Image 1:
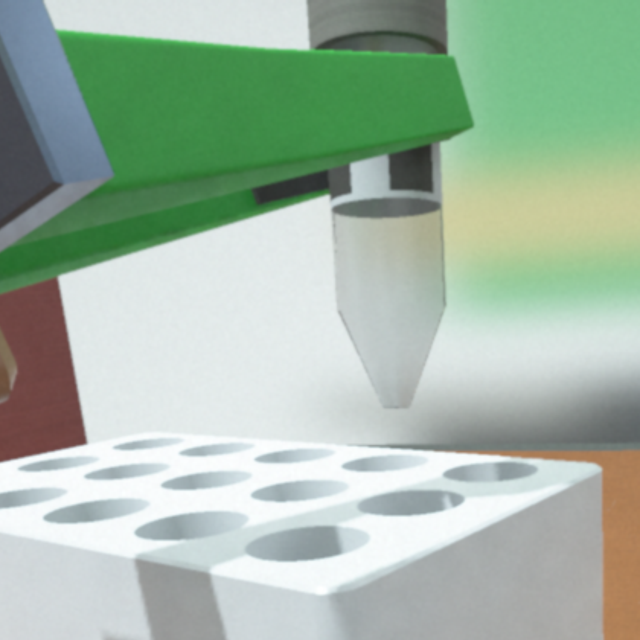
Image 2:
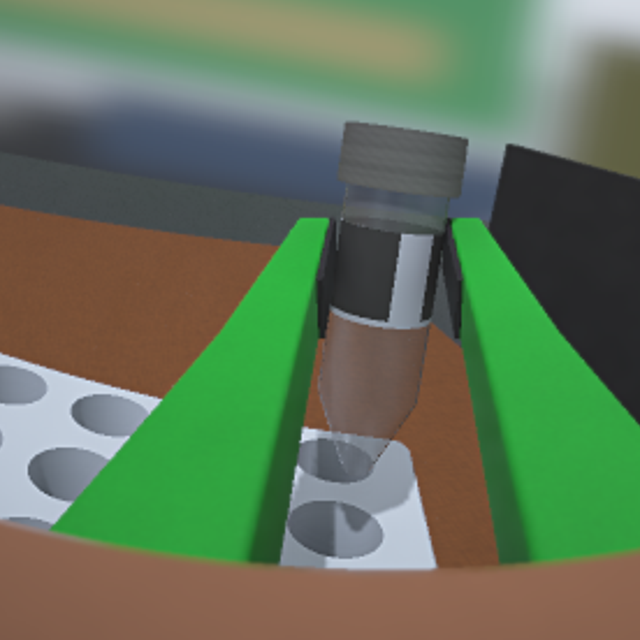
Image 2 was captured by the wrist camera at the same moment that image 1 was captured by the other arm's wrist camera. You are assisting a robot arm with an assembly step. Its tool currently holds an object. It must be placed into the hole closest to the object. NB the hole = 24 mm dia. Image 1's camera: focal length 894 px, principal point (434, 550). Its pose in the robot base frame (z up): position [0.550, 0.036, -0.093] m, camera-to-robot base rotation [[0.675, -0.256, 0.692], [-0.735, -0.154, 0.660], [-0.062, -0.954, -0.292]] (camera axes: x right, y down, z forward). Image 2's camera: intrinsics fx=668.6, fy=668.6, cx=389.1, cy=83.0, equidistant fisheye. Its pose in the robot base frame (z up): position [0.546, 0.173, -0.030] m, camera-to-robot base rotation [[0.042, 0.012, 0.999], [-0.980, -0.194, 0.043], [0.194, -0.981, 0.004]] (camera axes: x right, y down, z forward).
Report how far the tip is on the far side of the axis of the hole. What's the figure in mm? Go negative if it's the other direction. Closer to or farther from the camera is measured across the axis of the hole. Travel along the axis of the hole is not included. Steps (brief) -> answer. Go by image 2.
Image 2: tip at (355, 470), hole at (335, 528)
Image 1: tip at (396, 407), hole at (411, 502)
Let g be the gap along the axis, d the offset away from image 2's camera, and s the offset to the right in image 2
s ≈ 1.6 mm
In image 2 it looks 14.5 mm out along the axis: 0.79 g + 0.62 d = 14.5
In image 1 it looks -1.6 mm across the axis (right is positive): 0.72 d + 0.69 s = -1.6
Solving: g = 21.3 mm, d = -3.8 mm
Answer: -3.8
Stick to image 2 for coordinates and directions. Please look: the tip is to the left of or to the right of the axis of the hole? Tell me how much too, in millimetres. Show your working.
Tip at (355, 470), hole at (335, 528)
Gap along the axis ≈ 21.3 mm
Pushed straight in, it lands at (340, 538)
Its miss has a component of 6.5 px right
Scale that way ≈ 4.11 px/mm
Offset = 6.5 / 4.11 = 1.6 mm
Answer: 1.6 mm right
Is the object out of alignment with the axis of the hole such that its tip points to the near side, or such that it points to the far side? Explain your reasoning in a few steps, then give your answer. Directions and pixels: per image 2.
Tip at (355, 470)
50 mm back along its center line: (387, 266)
If it were straight, that would be at (398, 272)
The difference has a component of 5.4 px to the far side
At about 1.24 px/mm, that's 5.4 / 1.24 = 4.4 mm
Its upper end leans asin(4.4 / 50) = 5° that way, so its tip points to the near side
Answer: near side
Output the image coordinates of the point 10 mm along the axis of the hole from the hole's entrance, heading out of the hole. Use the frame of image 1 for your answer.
(407, 457)
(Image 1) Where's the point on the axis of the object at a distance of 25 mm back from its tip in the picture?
(390, 282)
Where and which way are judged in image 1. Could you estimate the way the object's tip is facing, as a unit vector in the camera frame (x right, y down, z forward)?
[0.04, 0.98, 0.19]
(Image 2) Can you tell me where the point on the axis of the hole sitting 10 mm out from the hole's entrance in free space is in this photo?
(342, 498)
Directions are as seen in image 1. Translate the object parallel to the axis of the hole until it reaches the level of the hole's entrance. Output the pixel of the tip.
(403, 507)
